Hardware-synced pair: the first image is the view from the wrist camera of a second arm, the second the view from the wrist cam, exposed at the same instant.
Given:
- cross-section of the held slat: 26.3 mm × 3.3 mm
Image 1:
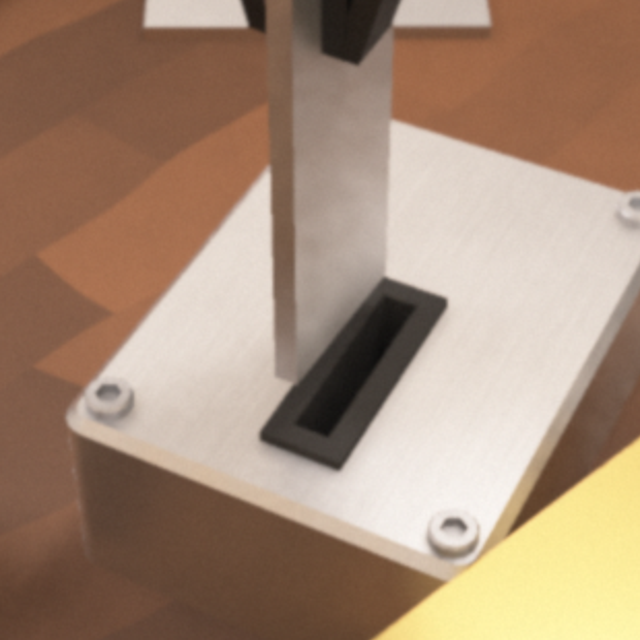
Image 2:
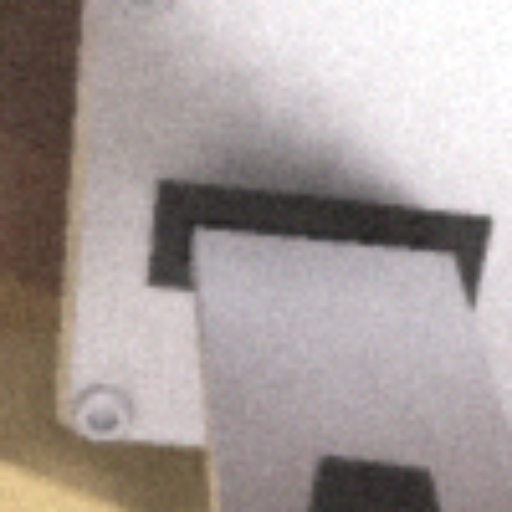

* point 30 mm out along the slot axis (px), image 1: [363, 196]
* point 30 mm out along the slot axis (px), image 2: [330, 423]
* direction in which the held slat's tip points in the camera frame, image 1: [0.01, 0.75, 0.66]
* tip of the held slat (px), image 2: [322, 254]
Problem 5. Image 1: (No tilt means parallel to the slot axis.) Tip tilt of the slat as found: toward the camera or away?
As found, the tip is tilted 4° toward the camera.
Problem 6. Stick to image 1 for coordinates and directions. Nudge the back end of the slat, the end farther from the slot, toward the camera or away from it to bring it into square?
Toward the camera
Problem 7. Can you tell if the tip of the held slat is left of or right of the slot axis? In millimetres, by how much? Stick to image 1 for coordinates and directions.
left, 3.6 mm
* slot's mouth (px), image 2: [319, 255]
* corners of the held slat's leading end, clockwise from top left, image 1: [365, 267], [386, 274], [296, 386], [274, 378]
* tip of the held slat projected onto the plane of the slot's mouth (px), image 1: [331, 355]
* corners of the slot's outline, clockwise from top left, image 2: [187, 219], [455, 249], [446, 290], [182, 262]
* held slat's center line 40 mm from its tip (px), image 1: [333, 73]
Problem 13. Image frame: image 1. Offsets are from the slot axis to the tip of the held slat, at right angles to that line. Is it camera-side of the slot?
No.
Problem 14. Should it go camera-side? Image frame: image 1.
Yes.
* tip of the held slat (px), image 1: [332, 324]
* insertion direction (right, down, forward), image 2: [-0.05, -0.58, 0.81]
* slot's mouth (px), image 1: [357, 362]
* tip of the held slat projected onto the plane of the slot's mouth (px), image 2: [320, 224]
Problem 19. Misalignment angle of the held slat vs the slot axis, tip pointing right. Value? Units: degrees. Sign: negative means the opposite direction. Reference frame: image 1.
1
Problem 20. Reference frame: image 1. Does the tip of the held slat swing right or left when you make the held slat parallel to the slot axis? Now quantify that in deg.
left, 1°
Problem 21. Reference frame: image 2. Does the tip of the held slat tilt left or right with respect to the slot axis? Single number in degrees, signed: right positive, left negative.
-4
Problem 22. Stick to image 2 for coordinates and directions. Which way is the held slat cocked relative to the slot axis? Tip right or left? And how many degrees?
left, 4°
